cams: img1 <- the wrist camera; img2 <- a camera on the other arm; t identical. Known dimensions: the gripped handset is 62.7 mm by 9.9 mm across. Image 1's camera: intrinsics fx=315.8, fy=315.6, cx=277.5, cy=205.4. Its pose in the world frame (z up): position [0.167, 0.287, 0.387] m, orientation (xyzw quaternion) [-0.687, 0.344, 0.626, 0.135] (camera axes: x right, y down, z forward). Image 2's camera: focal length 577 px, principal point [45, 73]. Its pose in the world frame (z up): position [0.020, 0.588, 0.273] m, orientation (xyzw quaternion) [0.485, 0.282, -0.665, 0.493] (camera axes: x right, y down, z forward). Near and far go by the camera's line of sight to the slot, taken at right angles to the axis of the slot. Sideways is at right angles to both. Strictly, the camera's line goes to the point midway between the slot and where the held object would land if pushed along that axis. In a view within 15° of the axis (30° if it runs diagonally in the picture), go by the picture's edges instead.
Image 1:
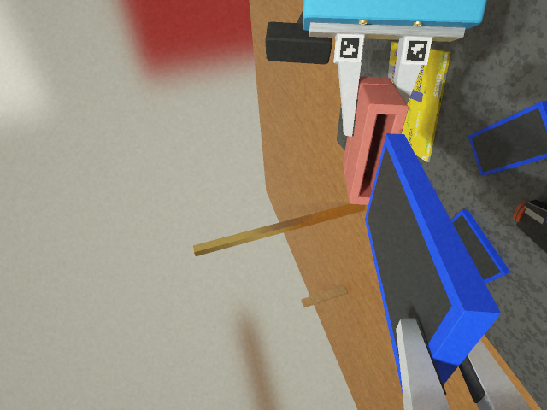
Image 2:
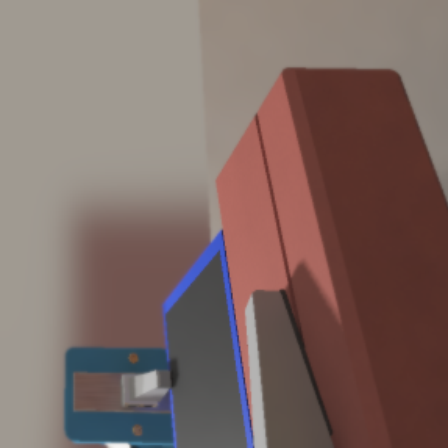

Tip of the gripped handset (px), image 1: [382, 180]
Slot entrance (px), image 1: [375, 160]
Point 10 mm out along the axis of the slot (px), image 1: [378, 168]
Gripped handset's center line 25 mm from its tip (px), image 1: [390, 205]
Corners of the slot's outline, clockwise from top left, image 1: [377, 114], [395, 115], [374, 198], [359, 197]
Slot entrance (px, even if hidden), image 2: [283, 321]
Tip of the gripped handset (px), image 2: [254, 338]
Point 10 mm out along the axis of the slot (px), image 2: [271, 328]
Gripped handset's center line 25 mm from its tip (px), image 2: [231, 350]
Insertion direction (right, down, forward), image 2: [0.00, -0.55, -0.84]
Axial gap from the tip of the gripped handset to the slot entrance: 24.5 mm
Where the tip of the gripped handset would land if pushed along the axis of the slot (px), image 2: [283, 321]
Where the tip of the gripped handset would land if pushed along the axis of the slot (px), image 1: [375, 160]
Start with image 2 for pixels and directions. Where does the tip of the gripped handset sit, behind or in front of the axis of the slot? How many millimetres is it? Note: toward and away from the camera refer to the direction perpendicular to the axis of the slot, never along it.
In front, 0.1 mm
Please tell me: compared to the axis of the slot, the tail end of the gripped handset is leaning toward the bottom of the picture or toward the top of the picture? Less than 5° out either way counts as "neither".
neither
